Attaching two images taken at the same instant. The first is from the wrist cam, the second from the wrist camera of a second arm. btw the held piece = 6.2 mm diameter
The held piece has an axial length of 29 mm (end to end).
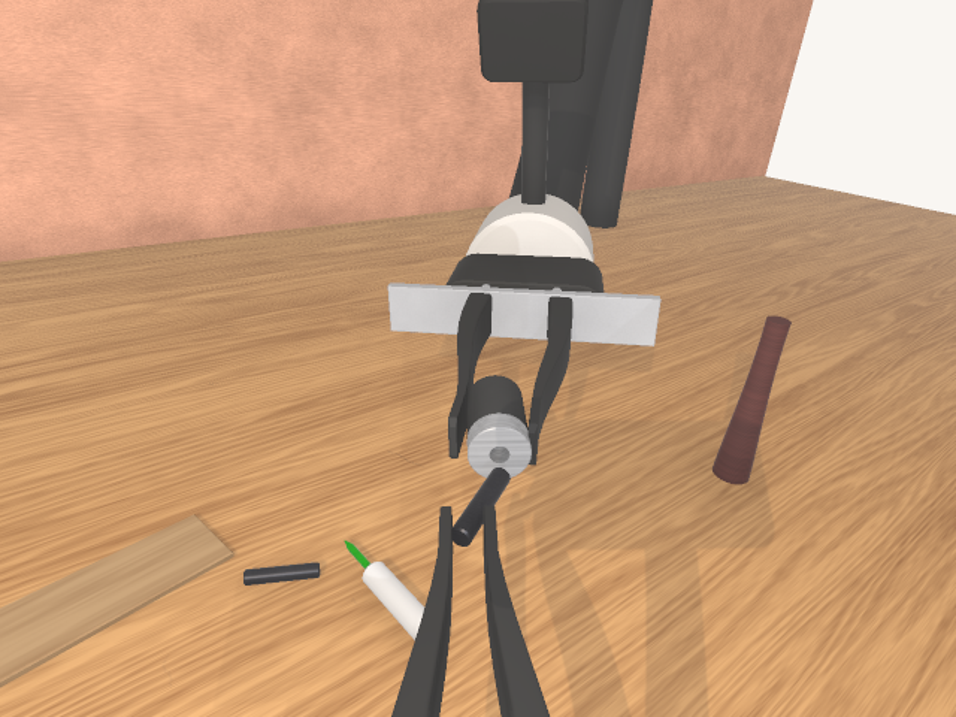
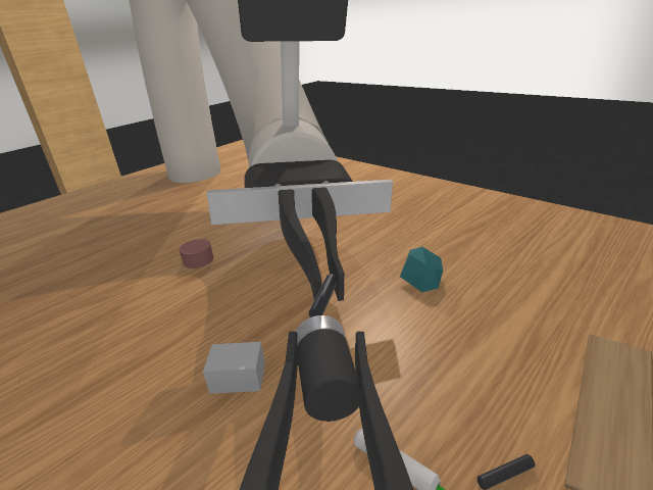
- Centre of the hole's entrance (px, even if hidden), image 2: [318, 334]
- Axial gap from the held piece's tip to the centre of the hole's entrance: 11.6 mm
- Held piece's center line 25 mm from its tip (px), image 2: [329, 283]
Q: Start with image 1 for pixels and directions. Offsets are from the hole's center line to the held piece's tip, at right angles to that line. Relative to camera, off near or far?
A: Near
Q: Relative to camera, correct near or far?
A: Far
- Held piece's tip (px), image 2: [314, 315]
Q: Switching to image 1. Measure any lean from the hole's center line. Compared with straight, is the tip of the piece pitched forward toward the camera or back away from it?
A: The tip is pitched back away from the camera.
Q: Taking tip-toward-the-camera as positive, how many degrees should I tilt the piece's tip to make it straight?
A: 3.1 degrees
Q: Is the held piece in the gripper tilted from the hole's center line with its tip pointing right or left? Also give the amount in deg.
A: Right, 25.0°
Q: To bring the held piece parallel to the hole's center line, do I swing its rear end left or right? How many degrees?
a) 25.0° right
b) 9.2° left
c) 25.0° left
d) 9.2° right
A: a
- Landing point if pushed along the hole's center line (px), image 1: [499, 452]
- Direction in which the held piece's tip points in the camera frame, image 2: [-0.27, 0.47, -0.84]
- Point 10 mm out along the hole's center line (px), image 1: [501, 474]
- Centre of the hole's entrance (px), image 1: [499, 454]
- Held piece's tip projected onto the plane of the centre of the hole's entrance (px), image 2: [319, 332]
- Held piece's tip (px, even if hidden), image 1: [501, 475]
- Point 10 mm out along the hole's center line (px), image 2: [315, 319]
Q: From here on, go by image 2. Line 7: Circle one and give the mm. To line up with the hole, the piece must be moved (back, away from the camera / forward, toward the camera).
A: Back, away from the camera, 0.9 mm
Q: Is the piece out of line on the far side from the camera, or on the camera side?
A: On the camera side, 0.9 mm.
